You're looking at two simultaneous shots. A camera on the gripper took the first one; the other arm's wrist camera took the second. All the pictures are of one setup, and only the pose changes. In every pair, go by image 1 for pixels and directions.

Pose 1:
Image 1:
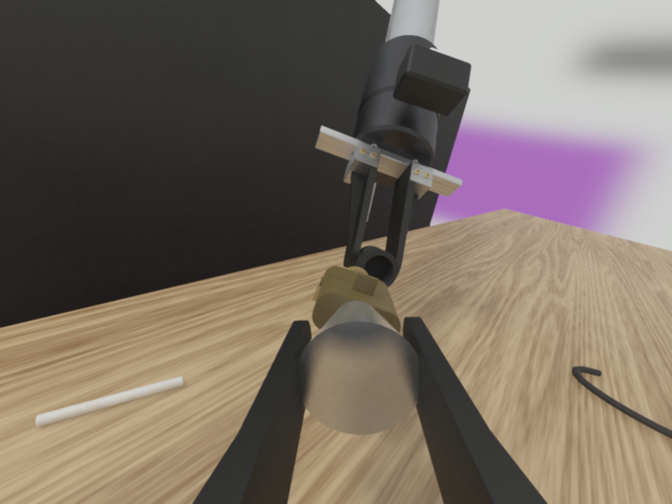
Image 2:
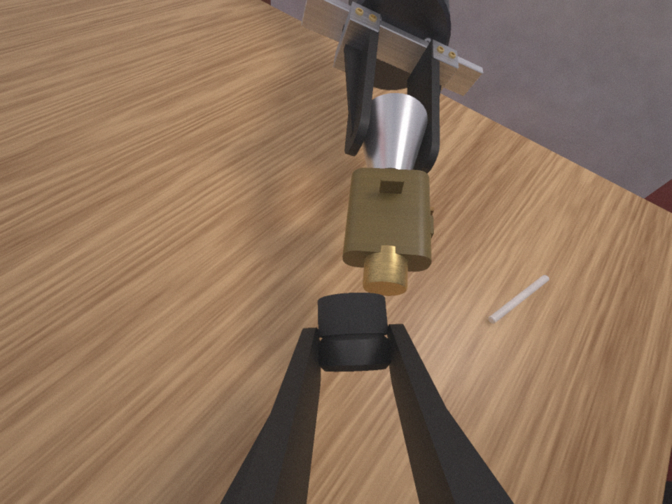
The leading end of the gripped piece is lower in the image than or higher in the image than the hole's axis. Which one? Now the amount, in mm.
4.7 mm lower

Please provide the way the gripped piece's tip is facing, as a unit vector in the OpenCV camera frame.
[0.05, -0.21, 0.98]

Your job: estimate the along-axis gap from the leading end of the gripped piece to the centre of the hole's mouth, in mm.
4.9

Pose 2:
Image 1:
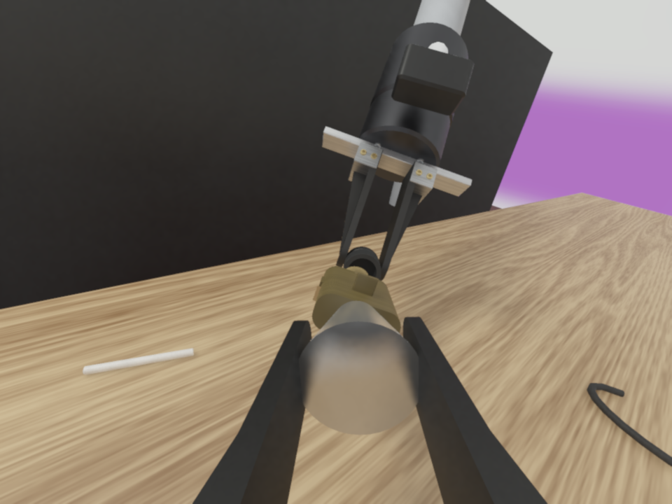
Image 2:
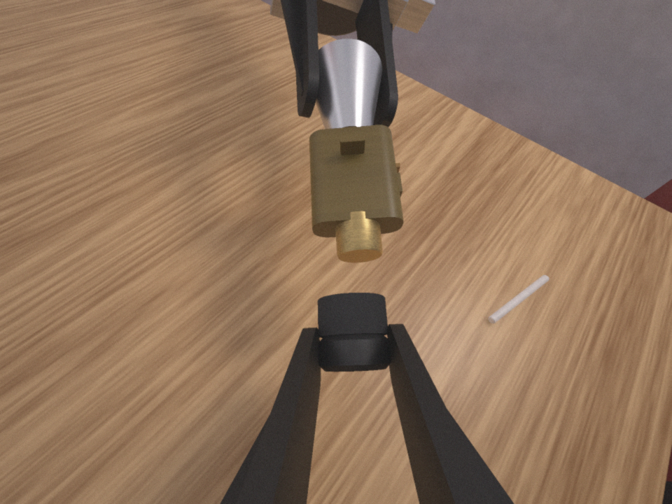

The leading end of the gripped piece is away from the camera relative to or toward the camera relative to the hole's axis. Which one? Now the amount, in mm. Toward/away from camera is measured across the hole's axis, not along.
0.2 mm away

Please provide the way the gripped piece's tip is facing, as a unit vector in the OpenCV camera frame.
[0.05, -0.21, 0.98]

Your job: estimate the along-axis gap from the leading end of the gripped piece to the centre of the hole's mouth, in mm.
16.6

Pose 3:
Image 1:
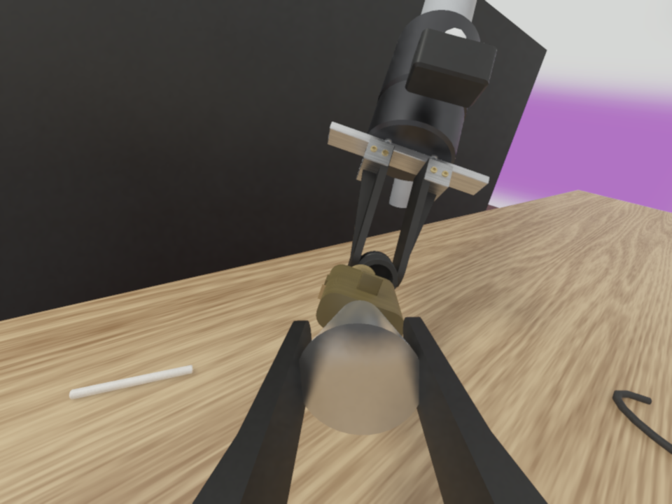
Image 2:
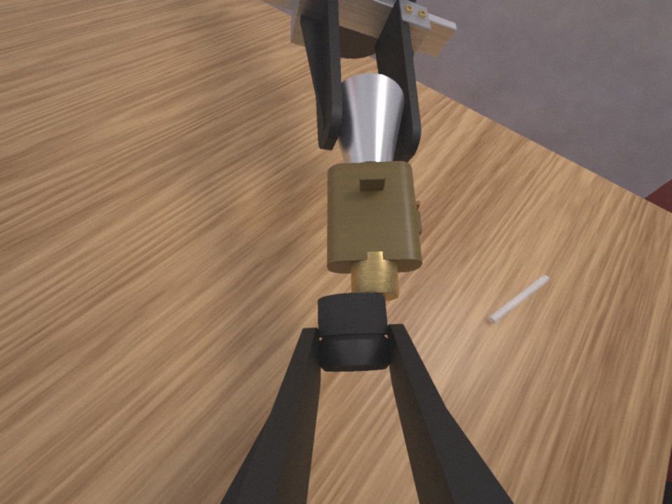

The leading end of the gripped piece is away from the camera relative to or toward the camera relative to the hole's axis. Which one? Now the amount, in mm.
2.3 mm toward

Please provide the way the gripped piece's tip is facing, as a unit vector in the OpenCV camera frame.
[0.09, -0.23, 0.97]

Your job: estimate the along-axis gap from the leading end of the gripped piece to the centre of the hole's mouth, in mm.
0.5
